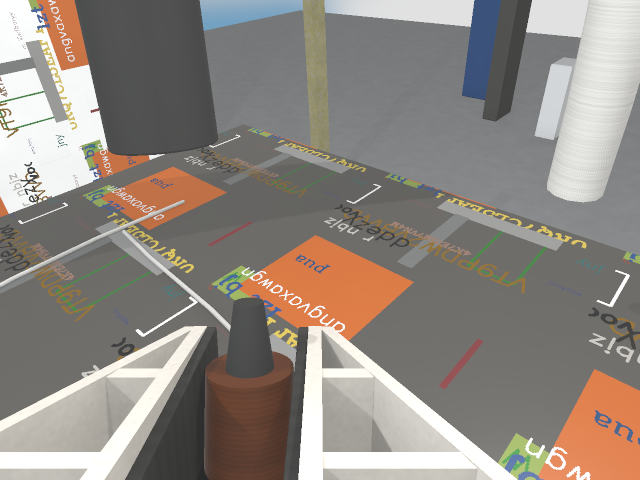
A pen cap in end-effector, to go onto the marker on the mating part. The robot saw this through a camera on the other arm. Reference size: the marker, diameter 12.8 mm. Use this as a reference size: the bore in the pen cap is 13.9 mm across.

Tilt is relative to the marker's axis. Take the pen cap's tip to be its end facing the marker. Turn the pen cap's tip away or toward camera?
toward
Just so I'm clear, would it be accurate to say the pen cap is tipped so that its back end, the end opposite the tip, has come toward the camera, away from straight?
Yes
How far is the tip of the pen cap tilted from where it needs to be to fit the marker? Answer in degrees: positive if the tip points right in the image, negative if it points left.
+6°
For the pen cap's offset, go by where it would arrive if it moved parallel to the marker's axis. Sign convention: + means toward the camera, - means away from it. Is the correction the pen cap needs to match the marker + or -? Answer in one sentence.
The correction is +.
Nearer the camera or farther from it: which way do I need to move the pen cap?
Nearer the camera.
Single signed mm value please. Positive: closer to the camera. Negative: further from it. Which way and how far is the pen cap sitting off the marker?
-15.8
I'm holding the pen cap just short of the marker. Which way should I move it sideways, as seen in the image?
Right.
